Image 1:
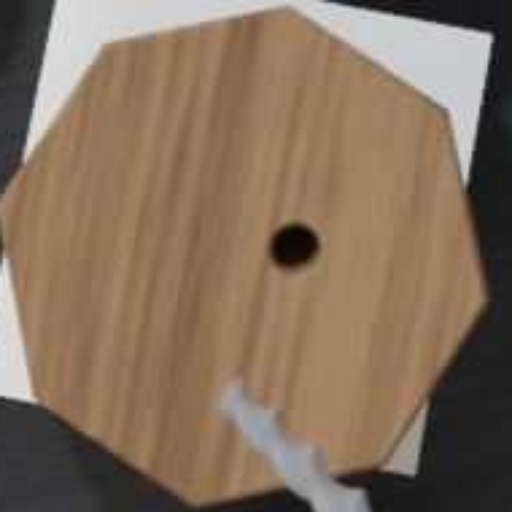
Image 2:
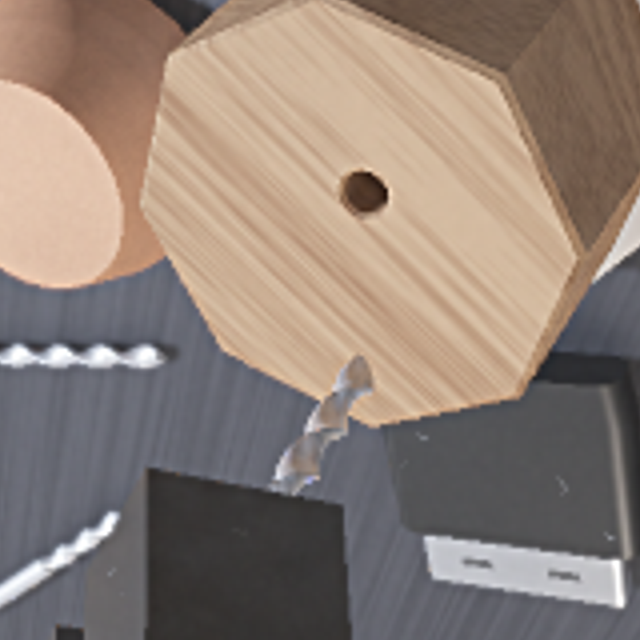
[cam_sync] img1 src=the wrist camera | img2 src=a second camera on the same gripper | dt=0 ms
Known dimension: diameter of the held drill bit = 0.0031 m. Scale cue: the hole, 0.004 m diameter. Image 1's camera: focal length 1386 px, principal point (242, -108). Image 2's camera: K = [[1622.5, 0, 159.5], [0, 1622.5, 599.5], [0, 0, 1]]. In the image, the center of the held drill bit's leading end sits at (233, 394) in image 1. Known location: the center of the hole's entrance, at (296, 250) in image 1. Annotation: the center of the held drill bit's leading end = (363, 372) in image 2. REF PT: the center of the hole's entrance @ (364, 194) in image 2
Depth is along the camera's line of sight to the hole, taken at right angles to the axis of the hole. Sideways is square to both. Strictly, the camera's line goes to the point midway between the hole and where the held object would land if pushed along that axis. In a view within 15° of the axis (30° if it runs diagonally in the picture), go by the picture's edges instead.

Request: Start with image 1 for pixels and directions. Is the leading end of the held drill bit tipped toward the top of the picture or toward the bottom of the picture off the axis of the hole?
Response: up
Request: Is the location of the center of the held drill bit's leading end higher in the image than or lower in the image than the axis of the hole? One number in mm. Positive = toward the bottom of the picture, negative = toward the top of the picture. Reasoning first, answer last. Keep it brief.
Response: Leading end at (233, 394), hole at (296, 250)
Gap along the axis ≈ 11.4 mm
Pushed straight in, it lands at (232, 356)
Its miss has a component of 106.0 px toward the bottom of the picture
Scale that way ≈ 12.55 px/mm
Offset = 106.0 / 12.55 = 8.4 mm
Answer: 8.4
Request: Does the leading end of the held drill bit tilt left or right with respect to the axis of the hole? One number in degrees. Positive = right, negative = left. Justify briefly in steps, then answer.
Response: Leading end at (233, 394)
20 mm back along its center line: (329, 493)
If it were straight, that would be at (238, 487)
The difference has a component of 92.0 px right
At about 16.96 px/mm, that's 92.0 / 16.96 = 5.4 mm
Its tail end leans asin(5.4 / 20) = 16° that way, so its leading end points left
Answer: -16
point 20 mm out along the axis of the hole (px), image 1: (313, 299)
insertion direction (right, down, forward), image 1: [-0.02, 0.09, 1.00]
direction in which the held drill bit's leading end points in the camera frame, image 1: [-0.29, 0.05, 0.96]
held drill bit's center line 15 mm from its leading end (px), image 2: (311, 452)
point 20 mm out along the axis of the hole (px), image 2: (254, 327)
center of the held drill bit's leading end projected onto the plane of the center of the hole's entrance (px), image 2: (419, 296)
